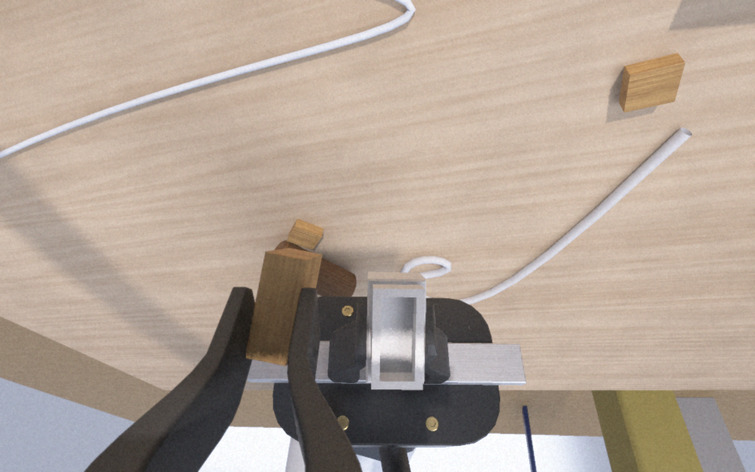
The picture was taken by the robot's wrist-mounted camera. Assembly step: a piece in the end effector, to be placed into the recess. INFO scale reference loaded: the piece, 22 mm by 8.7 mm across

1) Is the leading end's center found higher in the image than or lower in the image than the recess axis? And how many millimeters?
13.1 mm higher
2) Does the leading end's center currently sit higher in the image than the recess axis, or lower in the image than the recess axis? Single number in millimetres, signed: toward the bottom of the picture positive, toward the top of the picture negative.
-13.1
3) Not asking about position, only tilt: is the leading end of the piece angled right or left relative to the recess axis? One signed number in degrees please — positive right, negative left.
1
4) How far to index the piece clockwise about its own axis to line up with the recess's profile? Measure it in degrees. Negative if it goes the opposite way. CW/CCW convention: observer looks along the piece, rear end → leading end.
-10
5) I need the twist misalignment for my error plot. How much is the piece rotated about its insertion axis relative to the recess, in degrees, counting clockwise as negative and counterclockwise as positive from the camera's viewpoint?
-10°
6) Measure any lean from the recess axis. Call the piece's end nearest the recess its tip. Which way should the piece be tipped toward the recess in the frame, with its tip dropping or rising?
rising
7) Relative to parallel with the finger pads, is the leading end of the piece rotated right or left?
Right
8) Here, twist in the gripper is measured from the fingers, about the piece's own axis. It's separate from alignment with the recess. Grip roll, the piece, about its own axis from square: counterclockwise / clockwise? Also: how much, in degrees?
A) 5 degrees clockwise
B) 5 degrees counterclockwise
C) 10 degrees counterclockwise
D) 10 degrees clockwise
D
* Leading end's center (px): (297, 293)
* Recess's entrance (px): (398, 339)
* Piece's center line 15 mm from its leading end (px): (283, 303)
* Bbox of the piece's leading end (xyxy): [272, 247, 322, 338]
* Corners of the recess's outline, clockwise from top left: (381, 296), (416, 297), (414, 381), (379, 381)
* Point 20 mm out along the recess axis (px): (404, 367)
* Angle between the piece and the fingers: 36 degrees
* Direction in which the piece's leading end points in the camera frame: [0.01, 0.00, 1.00]
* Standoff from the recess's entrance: 3.2 mm
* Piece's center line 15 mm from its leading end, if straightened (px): (285, 305)
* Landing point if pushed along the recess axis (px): (300, 291)
